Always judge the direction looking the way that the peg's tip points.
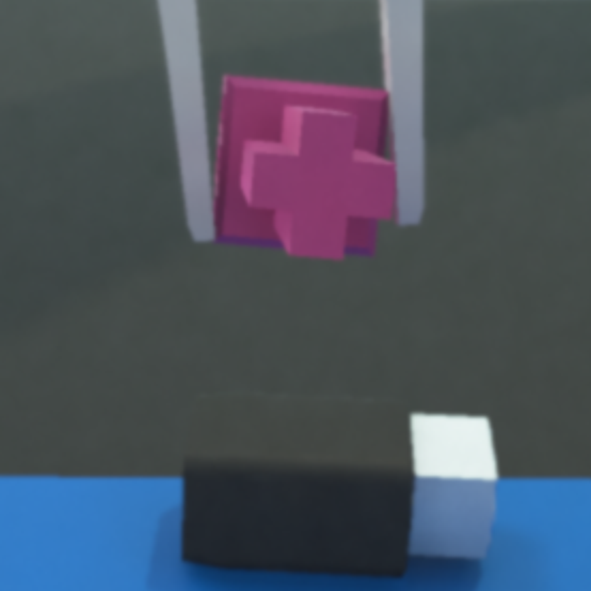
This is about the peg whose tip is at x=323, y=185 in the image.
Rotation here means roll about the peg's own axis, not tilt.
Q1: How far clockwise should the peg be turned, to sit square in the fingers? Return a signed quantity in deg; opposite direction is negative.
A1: 10

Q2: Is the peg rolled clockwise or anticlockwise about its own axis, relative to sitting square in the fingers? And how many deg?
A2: anticlockwise, 10°
